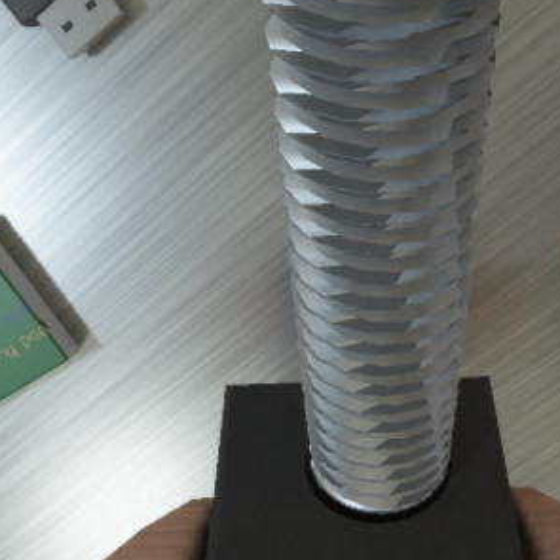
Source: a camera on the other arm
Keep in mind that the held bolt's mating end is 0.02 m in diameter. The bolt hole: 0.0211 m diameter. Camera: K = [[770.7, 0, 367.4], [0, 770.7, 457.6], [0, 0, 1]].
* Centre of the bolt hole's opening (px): (378, 462)
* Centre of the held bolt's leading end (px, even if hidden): (380, 459)
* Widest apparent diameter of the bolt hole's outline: 147 px
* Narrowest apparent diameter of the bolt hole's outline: 116 px
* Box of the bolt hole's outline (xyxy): [305, 407, 451, 523]
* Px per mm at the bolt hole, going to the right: 7.0
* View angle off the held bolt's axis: 38.1°
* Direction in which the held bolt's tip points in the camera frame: [0.01, 0.62, 0.79]
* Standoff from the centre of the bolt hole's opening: 0.1 mm

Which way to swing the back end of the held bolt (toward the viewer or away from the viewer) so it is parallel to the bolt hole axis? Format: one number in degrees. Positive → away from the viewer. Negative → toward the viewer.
0.0

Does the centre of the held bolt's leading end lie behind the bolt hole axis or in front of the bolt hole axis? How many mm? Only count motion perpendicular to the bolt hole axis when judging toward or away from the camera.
0.3 mm behind

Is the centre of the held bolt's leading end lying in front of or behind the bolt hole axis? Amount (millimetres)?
0.3 mm behind

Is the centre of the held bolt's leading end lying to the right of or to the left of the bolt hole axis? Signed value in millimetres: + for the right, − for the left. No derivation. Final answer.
0.3
